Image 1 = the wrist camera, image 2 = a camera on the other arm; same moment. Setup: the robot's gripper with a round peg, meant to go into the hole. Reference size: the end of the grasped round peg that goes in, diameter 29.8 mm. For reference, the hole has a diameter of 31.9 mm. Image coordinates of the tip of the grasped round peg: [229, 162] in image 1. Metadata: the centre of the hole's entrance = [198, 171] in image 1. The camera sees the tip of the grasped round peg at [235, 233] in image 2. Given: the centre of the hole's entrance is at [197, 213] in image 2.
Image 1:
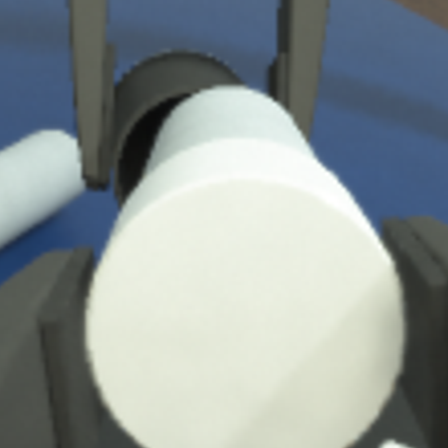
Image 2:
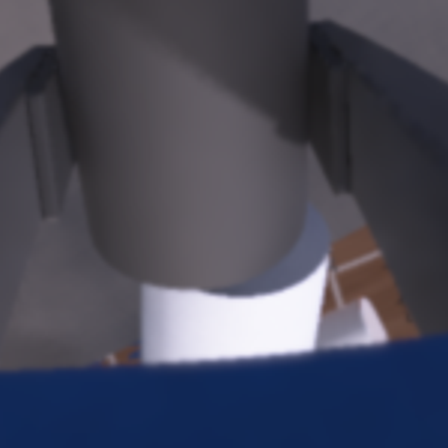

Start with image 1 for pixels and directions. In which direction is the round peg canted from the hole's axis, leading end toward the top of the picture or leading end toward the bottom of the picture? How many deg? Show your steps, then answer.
Leading end at [229, 162]
50 mm back along its center line: [234, 206]
If it were straight, that would be at [261, 222]
The difference has a component of 16.3 px toward the top of the picture
At about 6.2 px/mm, that's 16.3 / 6.2 = 2.6 mm
Its tail end leans asin(2.6 / 50) = 3° that way, so its leading end points toward the bottom of the picture
So: down, 3°

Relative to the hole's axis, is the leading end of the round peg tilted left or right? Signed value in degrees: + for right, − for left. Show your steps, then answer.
Leading end at [229, 162]
50 mm back along its center line: [234, 206]
If it were straight, that would be at [261, 222]
The difference has a component of 28.1 px left
At about 6.33 px/mm, that's 28.1 / 6.33 = 4.4 mm
Its tail end leans asin(4.4 / 50) = 5° that way, so its leading end points right
So: 5

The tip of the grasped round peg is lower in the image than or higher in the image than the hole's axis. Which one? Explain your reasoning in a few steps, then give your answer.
Leading end at [229, 162], hole at [198, 171]
Gap along the axis ≈ 2.4 mm
Pushed straight in, it lands at [228, 159]
Its miss has a component of 12.1 px toward the top of the picture
Scale that way ≈ 4.93 px/mm
Offset = 12.1 / 4.93 = 2.5 mm
So: higher

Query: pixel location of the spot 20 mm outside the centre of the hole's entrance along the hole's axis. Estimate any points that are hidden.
[206, 193]

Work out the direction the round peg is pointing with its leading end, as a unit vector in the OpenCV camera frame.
[0.07, -0.28, 0.96]

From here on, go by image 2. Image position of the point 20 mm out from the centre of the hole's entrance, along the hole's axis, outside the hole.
[203, 299]

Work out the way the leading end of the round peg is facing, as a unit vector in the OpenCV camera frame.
[-0.02, -0.85, -0.52]

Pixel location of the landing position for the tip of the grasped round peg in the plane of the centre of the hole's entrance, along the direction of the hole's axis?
[235, 221]

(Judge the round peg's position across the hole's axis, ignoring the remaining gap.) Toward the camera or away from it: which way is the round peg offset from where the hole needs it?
Toward

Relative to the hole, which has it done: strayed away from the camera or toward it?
toward

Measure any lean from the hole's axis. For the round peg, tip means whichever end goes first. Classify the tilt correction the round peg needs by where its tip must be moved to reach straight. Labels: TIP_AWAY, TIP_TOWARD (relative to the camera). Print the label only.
TIP_TOWARD
